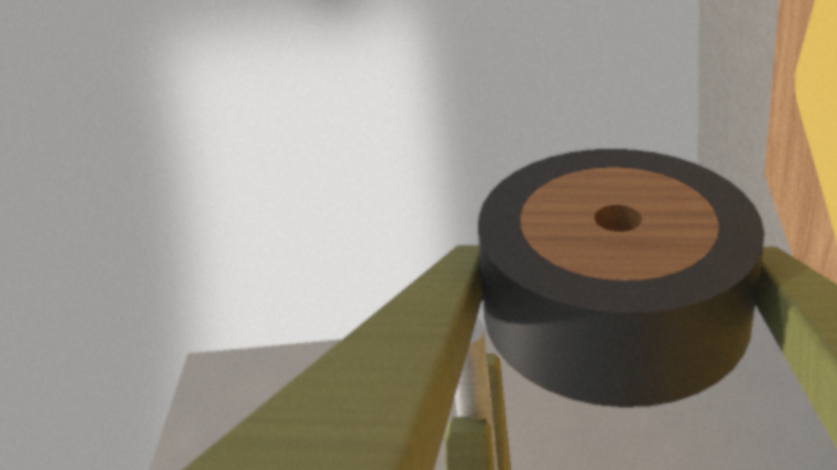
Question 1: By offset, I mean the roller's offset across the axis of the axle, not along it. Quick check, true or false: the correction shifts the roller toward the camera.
False

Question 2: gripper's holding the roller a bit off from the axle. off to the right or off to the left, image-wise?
to the right

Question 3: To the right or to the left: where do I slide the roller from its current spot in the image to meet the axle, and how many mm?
To the left, 28 mm

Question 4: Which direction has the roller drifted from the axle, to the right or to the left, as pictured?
It has drifted to the right.

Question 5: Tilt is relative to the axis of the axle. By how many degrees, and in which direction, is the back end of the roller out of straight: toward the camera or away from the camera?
6°, away from the camera

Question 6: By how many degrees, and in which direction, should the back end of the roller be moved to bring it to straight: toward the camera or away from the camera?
6°, toward the camera

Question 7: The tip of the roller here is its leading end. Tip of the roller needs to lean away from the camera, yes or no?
Yes
